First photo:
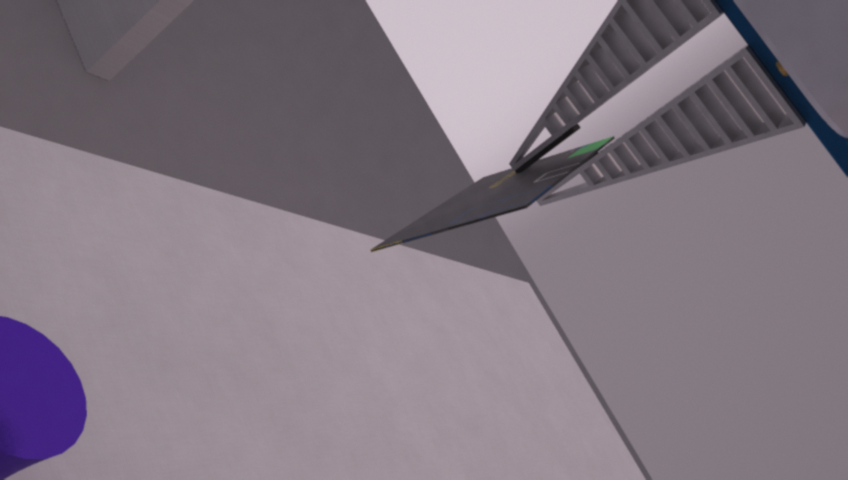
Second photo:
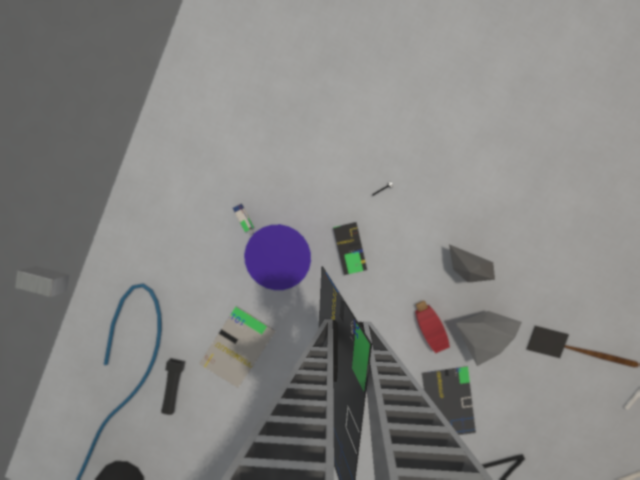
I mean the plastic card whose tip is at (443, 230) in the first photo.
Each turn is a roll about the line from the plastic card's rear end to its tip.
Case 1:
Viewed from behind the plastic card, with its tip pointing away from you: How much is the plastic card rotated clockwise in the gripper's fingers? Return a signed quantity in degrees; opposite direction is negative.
-18
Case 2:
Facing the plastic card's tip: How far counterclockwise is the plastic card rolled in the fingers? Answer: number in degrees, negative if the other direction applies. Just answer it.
-18
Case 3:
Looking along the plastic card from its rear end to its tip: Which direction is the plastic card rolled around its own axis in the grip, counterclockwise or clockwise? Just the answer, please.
Counterclockwise
